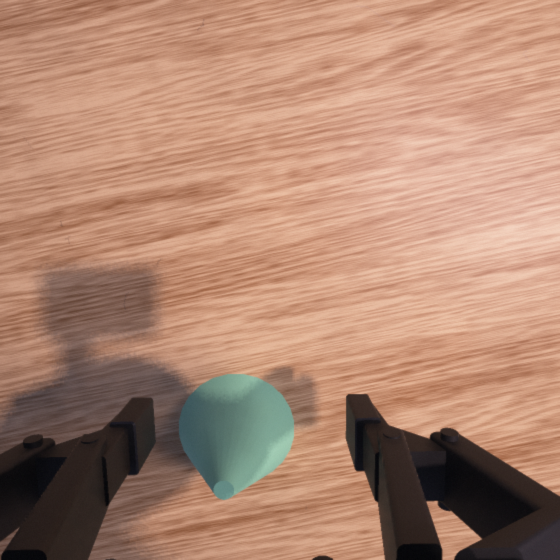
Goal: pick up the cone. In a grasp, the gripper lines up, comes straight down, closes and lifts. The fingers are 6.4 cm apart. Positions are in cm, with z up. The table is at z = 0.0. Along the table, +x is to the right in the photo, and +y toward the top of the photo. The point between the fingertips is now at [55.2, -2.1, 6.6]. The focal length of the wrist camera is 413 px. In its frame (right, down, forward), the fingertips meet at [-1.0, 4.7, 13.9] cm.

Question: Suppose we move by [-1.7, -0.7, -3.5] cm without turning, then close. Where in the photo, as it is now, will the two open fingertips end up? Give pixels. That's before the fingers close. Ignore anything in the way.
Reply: [139, 396] and [290, 394]

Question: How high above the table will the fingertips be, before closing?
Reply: 3.1 cm

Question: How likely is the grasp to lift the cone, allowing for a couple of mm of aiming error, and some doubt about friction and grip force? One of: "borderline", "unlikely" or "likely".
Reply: unlikely

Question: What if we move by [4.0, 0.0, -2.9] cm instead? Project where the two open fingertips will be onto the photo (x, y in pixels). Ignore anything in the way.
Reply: [275, 386] and [434, 384]

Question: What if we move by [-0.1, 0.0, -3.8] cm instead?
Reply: [178, 378] and [328, 375]

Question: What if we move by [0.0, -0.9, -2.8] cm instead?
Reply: [176, 409] and [334, 406]

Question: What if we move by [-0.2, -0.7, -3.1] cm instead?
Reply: [172, 400] and [327, 398]

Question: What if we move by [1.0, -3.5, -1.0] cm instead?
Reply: [193, 496] and [365, 494]

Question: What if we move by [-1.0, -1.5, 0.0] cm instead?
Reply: [128, 462] and [316, 459]

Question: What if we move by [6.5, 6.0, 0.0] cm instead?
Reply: [351, 240] and [554, 236]

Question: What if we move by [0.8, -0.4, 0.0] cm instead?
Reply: [178, 432] and [367, 429]
